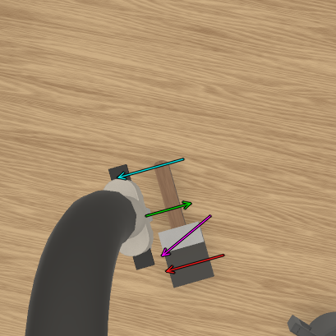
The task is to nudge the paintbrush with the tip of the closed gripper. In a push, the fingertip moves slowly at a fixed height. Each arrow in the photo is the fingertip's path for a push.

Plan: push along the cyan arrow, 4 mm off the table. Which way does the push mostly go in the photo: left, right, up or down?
left

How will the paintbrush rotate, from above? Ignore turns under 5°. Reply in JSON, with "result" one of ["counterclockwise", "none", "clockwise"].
{"result": "counterclockwise"}
